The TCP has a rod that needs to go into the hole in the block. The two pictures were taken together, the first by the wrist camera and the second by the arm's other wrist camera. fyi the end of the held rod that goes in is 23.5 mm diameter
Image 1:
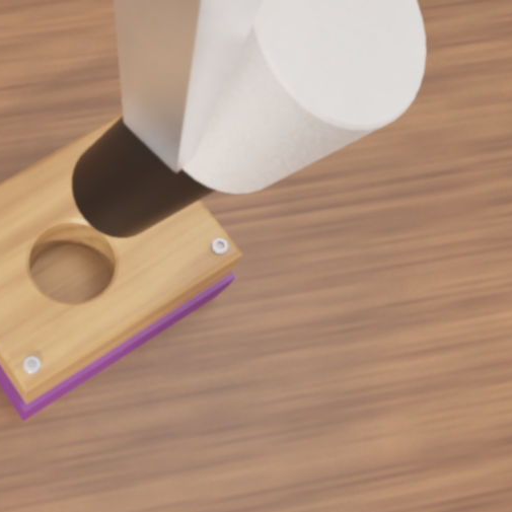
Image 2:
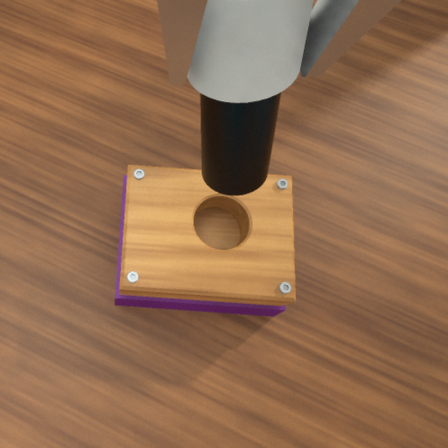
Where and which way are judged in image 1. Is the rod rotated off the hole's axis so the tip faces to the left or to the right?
left

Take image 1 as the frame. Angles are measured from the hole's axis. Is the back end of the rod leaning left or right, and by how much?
Right, 21°

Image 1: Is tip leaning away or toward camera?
away

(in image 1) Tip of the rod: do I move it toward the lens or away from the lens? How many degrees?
Toward the lens, 5°

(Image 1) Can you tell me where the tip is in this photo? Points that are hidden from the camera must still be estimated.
(113, 192)

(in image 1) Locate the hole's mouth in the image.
(72, 260)

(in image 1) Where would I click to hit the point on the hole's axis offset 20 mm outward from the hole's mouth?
(76, 231)

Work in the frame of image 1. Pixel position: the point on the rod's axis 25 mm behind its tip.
(166, 153)

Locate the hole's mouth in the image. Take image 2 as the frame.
(222, 221)

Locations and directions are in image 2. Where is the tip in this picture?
(234, 174)

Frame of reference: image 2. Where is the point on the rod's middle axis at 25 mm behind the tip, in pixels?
(237, 122)

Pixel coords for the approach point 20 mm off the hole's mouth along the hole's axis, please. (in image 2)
(233, 207)

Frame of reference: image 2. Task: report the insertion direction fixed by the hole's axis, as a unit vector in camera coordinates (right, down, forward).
[-0.01, 0.26, 0.97]

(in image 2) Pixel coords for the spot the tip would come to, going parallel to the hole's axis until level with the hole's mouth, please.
(209, 211)

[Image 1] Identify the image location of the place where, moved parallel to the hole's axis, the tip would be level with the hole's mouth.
(97, 263)
